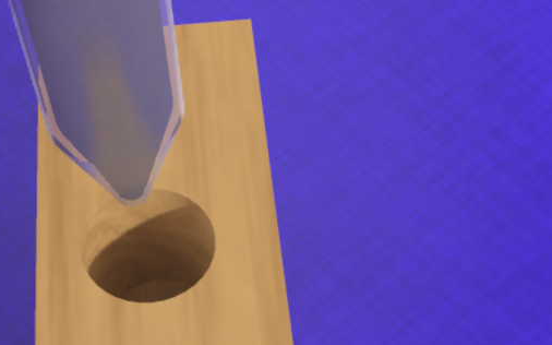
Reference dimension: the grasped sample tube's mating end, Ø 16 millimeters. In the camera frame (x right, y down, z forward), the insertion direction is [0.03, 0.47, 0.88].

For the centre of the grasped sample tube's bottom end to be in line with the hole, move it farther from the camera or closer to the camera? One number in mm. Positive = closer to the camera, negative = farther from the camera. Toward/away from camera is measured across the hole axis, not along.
-1
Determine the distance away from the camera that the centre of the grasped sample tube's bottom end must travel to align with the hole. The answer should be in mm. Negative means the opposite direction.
1
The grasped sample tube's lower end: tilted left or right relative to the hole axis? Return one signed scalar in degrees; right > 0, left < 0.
1
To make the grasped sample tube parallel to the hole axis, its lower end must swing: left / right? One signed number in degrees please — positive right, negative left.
-1
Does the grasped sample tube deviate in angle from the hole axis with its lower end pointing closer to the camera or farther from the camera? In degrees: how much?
5 deg closer
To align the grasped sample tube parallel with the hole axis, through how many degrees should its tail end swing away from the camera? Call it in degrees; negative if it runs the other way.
-5
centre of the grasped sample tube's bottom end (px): (132, 194)
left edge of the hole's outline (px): (81, 255)
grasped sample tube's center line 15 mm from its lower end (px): (114, 108)
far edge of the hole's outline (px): (138, 189)
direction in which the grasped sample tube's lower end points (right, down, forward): [0.07, 0.54, 0.84]
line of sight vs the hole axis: 33 deg
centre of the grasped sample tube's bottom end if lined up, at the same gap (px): (138, 185)
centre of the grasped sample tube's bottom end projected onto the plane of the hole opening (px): (143, 251)
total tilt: 5 deg
